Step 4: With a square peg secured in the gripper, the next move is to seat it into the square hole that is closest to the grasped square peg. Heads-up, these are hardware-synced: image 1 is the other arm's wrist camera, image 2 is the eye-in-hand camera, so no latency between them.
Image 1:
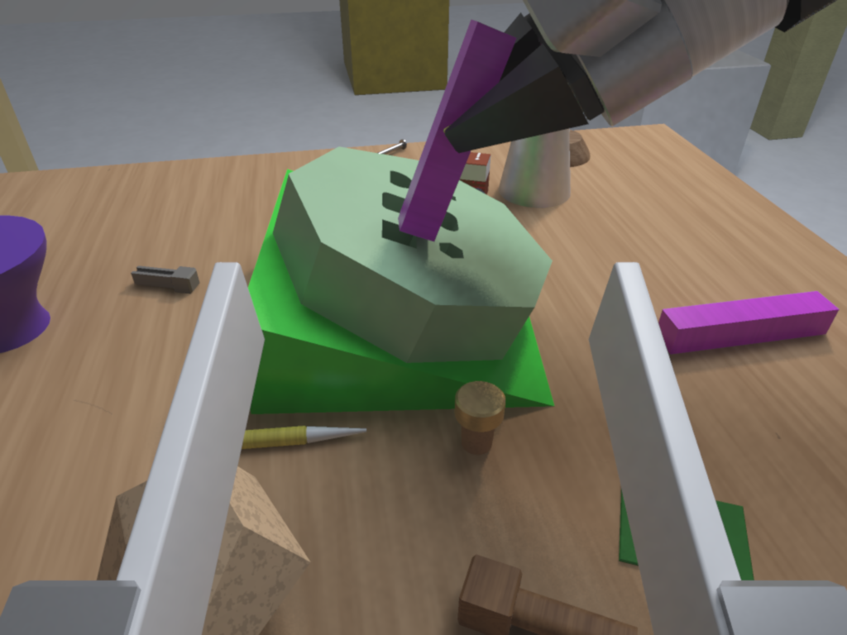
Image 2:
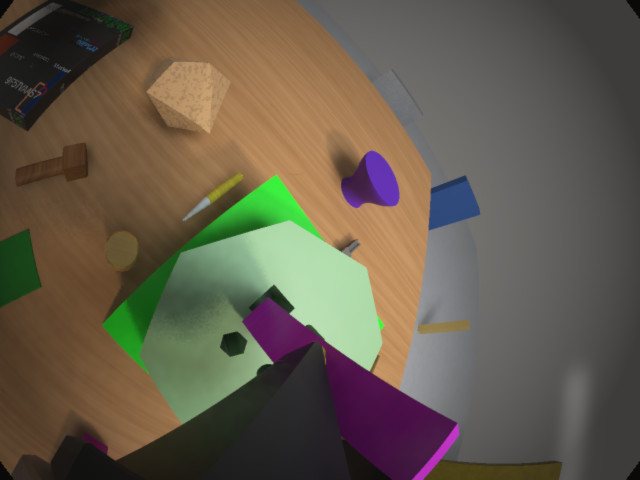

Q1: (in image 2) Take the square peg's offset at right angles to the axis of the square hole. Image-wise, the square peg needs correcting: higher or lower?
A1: Higher
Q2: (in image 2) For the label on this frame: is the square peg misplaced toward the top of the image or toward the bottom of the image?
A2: Bottom
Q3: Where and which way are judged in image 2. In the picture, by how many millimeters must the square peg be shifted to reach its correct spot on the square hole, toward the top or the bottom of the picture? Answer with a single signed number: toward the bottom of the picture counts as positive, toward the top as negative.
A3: -4 mm
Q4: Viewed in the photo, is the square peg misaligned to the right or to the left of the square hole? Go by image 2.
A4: Left
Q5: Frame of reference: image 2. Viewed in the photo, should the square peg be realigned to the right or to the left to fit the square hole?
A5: Right
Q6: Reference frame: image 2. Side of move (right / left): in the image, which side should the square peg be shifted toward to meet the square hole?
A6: Right
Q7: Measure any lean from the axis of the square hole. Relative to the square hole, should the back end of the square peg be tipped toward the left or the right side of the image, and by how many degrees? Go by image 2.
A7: Toward the left side, 6 degrees
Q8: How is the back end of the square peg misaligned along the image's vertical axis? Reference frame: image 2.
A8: Tilted down
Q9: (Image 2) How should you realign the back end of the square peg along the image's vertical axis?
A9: Tilt it up
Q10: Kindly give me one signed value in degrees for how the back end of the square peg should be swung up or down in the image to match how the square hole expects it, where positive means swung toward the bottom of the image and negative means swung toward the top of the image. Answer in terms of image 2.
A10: -7°
